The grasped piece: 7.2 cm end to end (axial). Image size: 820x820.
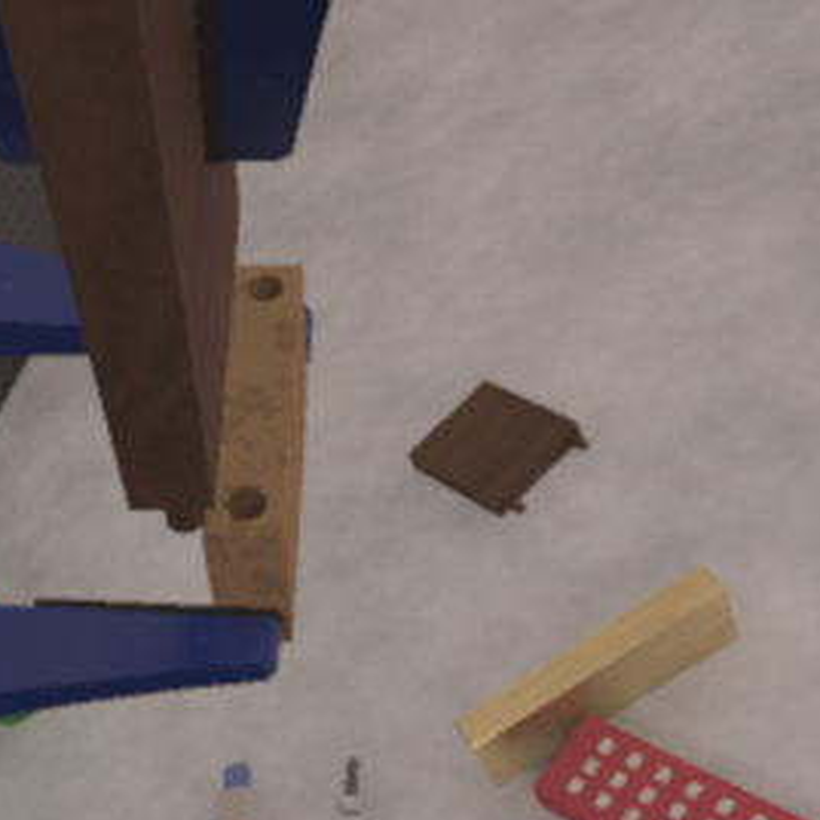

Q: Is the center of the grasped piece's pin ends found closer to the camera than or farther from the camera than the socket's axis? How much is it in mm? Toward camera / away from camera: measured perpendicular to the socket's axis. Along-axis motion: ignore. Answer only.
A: Closer, 2.8 mm

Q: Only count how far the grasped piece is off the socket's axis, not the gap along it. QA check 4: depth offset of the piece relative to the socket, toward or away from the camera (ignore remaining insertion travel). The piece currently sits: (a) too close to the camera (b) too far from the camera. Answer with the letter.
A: a

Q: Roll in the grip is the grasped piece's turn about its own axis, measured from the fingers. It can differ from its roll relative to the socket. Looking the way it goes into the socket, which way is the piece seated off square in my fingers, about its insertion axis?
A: Clockwise

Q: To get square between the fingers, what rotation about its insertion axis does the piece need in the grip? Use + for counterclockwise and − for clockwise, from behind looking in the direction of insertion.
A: 4°
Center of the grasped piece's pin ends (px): (198, 404)
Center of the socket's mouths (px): (255, 388)
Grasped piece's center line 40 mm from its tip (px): (152, 113)
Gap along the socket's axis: 1.0 mm
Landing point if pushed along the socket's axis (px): (199, 410)
